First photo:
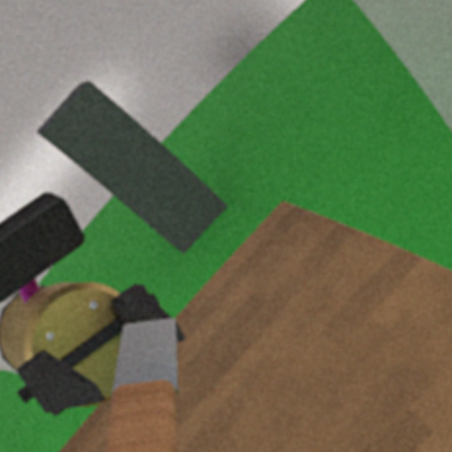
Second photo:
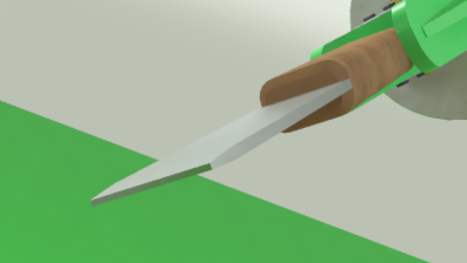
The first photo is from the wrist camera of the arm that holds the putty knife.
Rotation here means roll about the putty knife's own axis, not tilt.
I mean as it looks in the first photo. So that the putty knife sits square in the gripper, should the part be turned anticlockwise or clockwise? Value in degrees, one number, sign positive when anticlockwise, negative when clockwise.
-9.0

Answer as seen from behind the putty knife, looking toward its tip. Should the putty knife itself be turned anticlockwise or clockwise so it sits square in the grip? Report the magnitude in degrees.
9.0 degrees clockwise

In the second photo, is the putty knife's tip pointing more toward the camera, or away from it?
toward
